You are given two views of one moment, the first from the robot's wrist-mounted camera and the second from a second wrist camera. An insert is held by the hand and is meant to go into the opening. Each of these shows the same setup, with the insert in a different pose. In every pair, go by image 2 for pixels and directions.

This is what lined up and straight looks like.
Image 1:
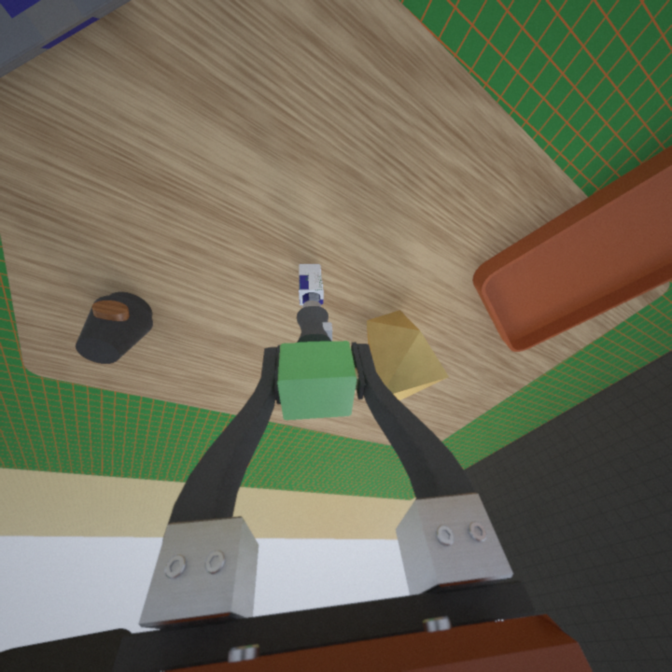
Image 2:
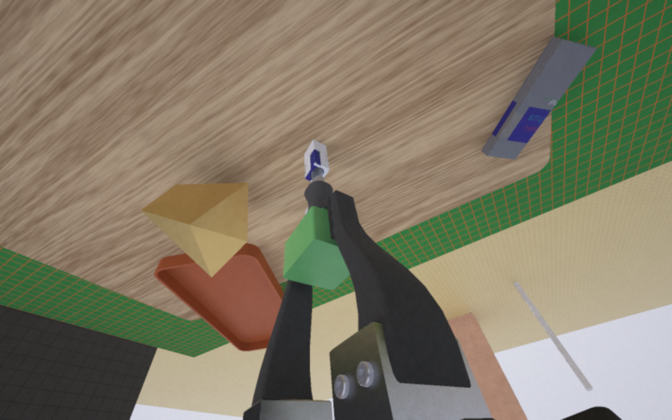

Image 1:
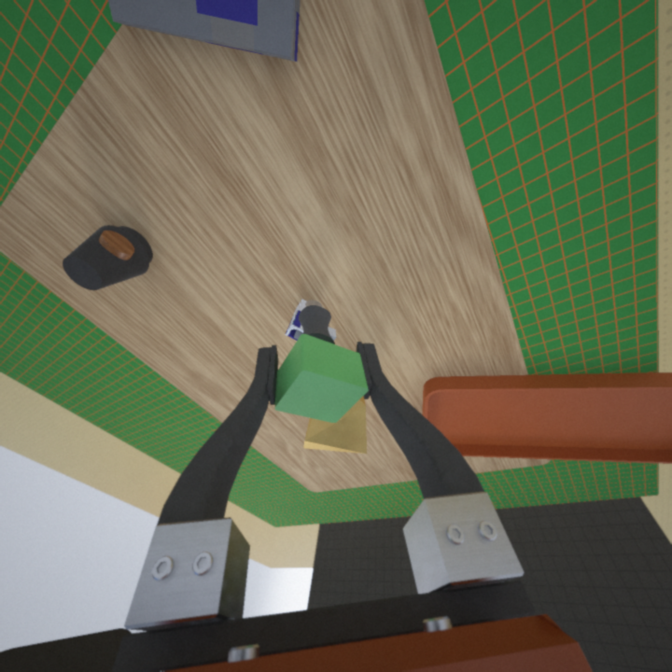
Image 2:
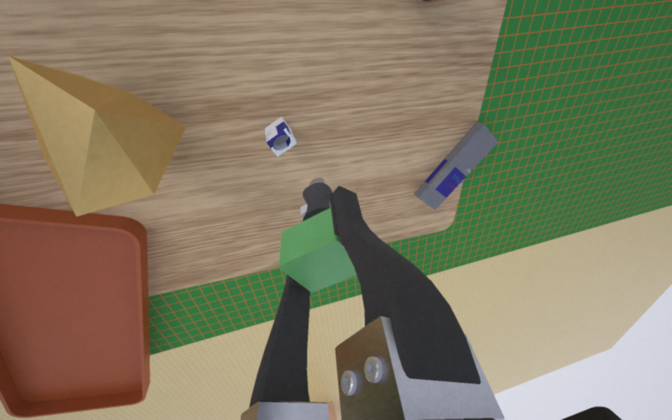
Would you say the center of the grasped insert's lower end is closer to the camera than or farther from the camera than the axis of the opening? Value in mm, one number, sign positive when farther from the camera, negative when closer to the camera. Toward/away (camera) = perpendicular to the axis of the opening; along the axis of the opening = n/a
27.8
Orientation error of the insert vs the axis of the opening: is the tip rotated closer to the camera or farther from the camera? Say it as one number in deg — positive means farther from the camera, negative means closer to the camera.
-7.5
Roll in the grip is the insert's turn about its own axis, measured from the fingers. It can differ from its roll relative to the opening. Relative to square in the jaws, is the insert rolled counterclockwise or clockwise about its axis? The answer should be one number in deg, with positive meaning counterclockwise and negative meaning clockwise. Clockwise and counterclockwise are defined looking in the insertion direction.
-28.1
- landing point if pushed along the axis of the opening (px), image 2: (314, 179)
